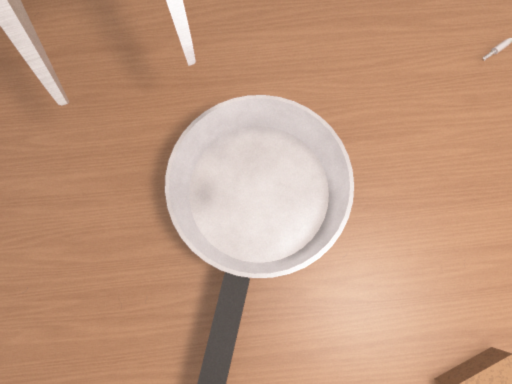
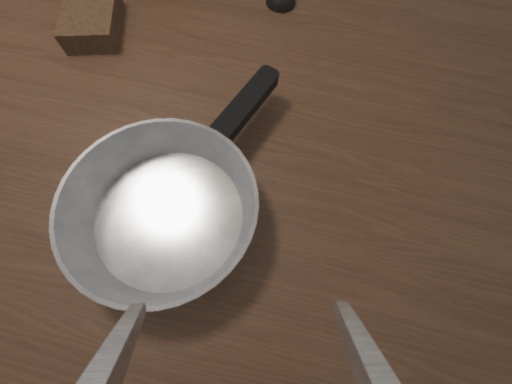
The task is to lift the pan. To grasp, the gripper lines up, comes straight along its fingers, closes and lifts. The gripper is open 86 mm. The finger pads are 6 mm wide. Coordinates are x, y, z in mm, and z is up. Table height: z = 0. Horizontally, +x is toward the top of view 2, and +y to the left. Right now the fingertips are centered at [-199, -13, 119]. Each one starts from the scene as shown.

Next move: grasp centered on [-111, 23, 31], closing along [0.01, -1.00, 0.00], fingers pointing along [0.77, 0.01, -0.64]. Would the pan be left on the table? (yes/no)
yes

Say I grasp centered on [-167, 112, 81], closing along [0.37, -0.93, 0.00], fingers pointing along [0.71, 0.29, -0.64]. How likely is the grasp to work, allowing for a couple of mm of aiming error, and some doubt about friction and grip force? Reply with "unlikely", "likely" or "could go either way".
unlikely

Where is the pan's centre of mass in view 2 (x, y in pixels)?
[171, 206]
